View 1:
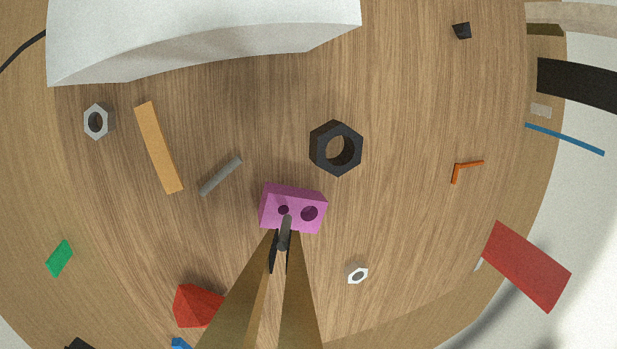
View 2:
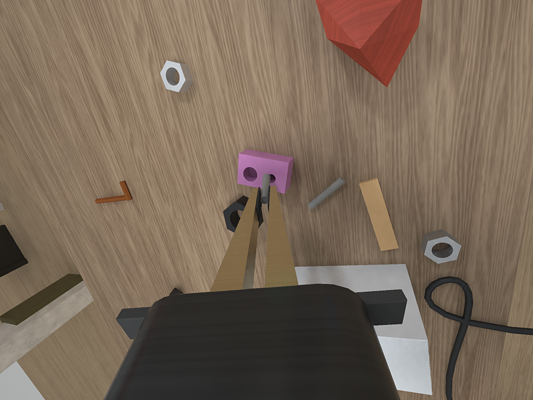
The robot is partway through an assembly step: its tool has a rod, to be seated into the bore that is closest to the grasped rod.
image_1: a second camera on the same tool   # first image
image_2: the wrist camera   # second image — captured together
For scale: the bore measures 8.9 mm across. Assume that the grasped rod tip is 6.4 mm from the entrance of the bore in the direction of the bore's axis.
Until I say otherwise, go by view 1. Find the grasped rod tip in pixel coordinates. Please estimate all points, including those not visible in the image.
(287, 218)
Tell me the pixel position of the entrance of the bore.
(283, 210)
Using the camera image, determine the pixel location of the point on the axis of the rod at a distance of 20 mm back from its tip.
(285, 229)
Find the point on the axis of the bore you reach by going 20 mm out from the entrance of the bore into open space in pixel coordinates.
(288, 223)
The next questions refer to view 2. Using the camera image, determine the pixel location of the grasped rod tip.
(266, 176)
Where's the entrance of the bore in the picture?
(271, 178)
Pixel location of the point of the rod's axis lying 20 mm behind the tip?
(265, 186)
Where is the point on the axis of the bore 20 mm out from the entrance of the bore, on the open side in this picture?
(264, 185)
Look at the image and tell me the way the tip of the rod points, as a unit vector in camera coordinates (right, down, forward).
[0.03, -0.50, 0.87]
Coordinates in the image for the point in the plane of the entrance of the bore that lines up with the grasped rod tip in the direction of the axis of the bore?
(268, 174)
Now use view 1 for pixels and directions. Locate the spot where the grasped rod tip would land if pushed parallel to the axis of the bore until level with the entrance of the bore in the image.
(285, 214)
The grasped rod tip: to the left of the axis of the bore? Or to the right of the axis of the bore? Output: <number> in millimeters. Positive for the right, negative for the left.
0.7
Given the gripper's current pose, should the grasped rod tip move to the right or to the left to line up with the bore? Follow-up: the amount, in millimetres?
left, 0.7 mm
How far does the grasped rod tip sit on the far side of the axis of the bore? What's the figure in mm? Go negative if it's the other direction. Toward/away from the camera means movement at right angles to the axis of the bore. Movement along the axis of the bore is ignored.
4.4
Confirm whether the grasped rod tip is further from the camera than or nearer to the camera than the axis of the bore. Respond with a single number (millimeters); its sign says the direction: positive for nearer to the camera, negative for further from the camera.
-4.4
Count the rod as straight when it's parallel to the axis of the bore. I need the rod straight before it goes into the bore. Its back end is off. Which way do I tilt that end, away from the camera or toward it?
Away from the camera.
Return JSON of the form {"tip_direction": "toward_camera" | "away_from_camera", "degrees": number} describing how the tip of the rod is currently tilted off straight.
{"tip_direction": "away_from_camera", "degrees": 13.8}
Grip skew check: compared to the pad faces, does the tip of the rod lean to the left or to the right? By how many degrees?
0.0 degrees
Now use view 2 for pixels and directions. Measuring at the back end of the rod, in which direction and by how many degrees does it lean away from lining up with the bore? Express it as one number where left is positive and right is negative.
-16.7°
